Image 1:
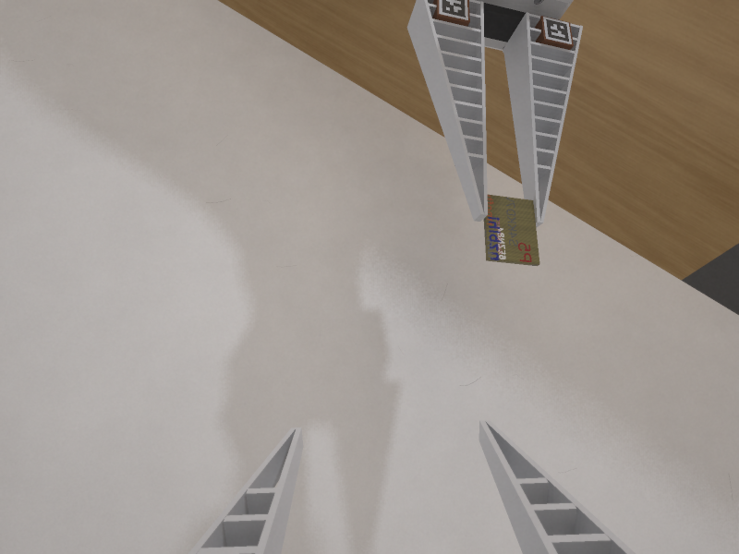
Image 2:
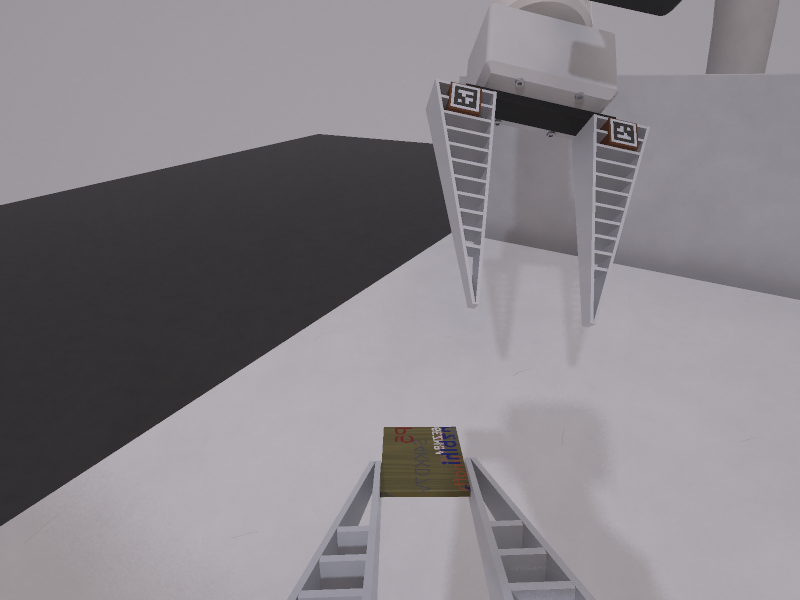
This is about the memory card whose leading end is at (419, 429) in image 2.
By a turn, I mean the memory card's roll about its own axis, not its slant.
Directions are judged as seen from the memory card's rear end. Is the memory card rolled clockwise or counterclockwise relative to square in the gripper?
clockwise
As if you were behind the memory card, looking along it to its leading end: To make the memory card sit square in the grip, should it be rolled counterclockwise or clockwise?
counterclockwise
